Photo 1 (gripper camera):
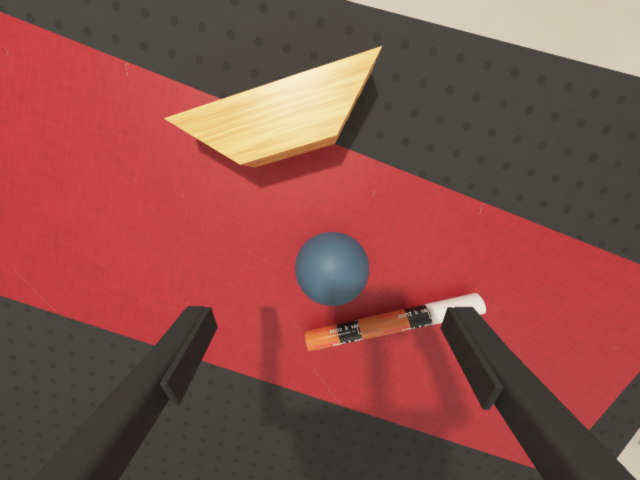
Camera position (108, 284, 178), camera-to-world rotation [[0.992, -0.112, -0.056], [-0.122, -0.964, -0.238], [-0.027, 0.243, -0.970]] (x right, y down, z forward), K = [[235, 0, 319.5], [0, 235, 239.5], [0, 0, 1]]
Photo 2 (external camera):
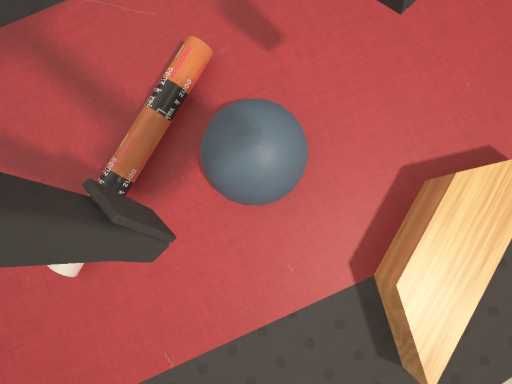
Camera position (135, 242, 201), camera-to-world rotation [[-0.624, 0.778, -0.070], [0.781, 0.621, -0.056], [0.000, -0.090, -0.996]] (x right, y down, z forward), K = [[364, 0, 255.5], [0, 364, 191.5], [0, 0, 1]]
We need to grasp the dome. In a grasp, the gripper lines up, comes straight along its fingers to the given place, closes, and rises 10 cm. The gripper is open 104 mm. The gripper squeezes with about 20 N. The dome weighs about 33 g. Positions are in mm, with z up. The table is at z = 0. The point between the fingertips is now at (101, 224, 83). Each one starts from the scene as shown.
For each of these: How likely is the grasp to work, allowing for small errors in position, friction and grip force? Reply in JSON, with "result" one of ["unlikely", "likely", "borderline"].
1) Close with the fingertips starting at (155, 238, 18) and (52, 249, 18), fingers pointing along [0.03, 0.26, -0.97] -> {"result": "unlikely"}
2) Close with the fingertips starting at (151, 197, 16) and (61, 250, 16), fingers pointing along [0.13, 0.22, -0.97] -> {"result": "borderline"}
